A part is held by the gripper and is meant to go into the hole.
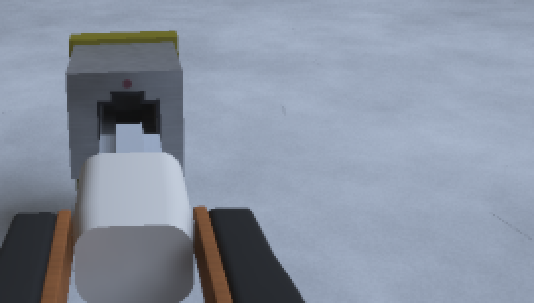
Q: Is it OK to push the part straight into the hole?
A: Yes. It's lined up and straight, so push it straight in.
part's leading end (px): (130, 149)
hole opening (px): (128, 120)
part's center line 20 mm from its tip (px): (131, 202)
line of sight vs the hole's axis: 22°
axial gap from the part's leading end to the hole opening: 15 mm
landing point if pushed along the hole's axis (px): (129, 120)
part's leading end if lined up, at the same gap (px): (129, 149)
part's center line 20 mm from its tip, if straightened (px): (131, 202)
